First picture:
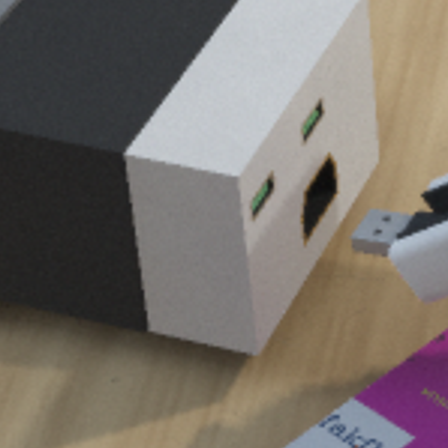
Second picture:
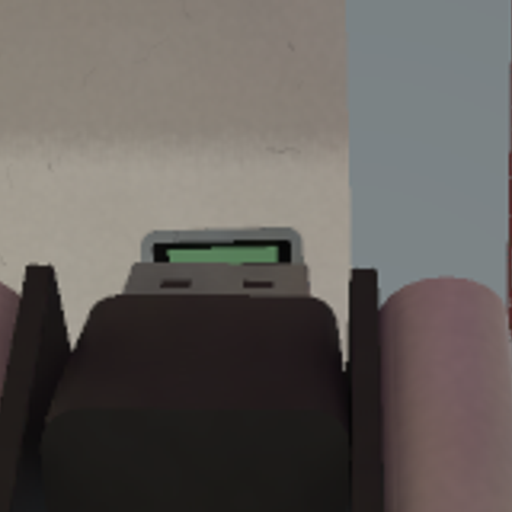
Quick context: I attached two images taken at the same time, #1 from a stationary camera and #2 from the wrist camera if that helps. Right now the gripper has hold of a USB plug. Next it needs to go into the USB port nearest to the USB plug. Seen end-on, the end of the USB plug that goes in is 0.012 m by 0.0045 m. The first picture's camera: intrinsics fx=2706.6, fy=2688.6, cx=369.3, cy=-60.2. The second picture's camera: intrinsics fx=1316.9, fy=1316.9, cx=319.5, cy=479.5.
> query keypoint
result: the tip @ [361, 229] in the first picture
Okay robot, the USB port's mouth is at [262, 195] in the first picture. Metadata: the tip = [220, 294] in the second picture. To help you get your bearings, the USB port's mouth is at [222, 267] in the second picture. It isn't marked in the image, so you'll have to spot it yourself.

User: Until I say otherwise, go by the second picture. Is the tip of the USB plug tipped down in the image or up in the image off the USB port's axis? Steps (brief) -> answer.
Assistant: Tip at [220, 294]
30 mm back along its center line: [197, 466]
If it were straight, that would be at [176, 414]
The difference has a component of 52.1 px down in the image
At about 20.04 px/mm, that's 52.1 / 20.04 = 2.6 mm
Its back end leans asin(2.6 / 30) = 5° that way, so its tip points up in the image
=> up
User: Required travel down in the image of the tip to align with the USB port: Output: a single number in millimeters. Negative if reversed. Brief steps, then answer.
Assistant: Tip at [220, 294], USB port at [222, 267]
Gap along the axis ≈ 26.2 mm
Pushed straight in, it lands at [242, 237]
Its miss has a component of 30.4 px up in the image
Scale that way ≈ 11.38 px/mm
Offset = 30.4 / 11.38 = 2.7 mm
=> 2.7
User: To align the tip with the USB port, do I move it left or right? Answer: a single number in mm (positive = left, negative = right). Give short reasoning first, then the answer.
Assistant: Tip at [220, 294], USB port at [222, 267]
Gap along the axis ≈ 26.2 mm
Pushed straight in, it lands at [242, 237]
Its miss has a component of 19.9 px right
Scale that way ≈ 11.35 px/mm
Offset = 19.9 / 11.35 = 1.8 mm
=> 1.8
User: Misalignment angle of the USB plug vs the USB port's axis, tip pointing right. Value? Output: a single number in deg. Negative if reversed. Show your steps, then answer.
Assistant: Tip at [220, 294]
30 mm back along its center line: [197, 466]
If it were straight, that would be at [176, 414]
The difference has a component of 19.6 px right
At about 20.95 px/mm, that's 19.6 / 20.95 = 0.9 mm
Its back end leans asin(0.9 / 30) = 2° that way, so its tip points left
=> -2
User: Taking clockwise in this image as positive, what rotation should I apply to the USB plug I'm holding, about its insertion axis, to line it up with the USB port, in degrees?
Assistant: -2°
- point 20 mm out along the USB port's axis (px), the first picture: [339, 211]
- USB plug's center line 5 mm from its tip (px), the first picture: [380, 232]
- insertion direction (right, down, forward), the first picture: [-0.93, -0.16, 0.34]
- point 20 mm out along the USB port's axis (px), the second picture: [204, 314]
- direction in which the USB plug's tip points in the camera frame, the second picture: [-0.03, -0.40, 0.91]
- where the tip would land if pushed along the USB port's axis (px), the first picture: [260, 208]
